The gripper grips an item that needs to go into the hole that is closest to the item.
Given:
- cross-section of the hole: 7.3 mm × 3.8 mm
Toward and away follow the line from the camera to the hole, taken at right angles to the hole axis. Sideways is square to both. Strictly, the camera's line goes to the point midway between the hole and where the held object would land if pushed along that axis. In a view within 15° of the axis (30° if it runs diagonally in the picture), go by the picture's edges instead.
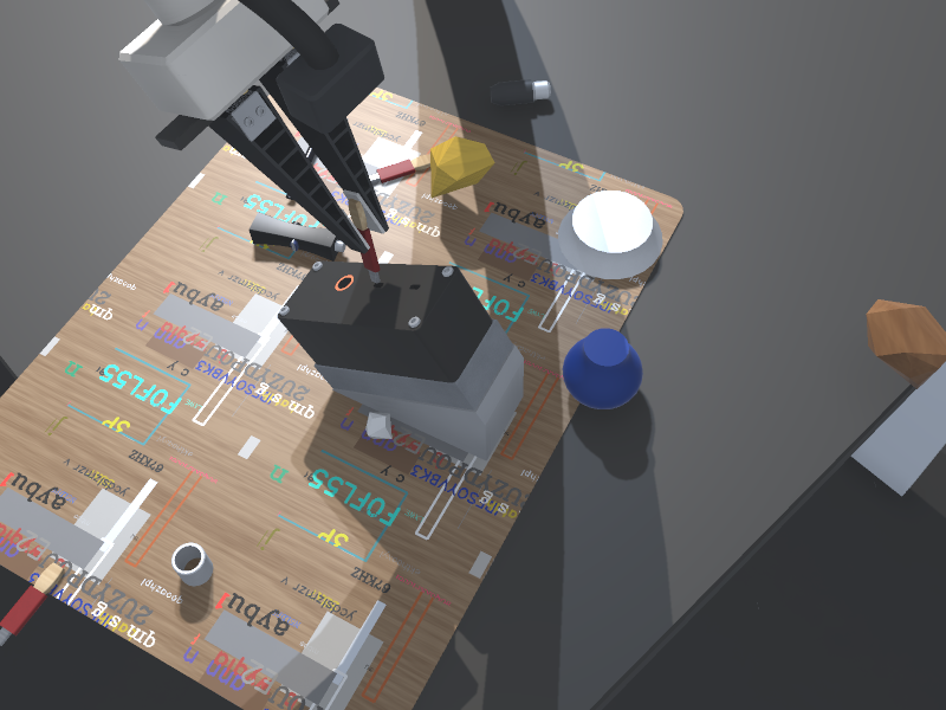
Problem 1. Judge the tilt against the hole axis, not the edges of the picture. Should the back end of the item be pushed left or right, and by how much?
Left, 18°
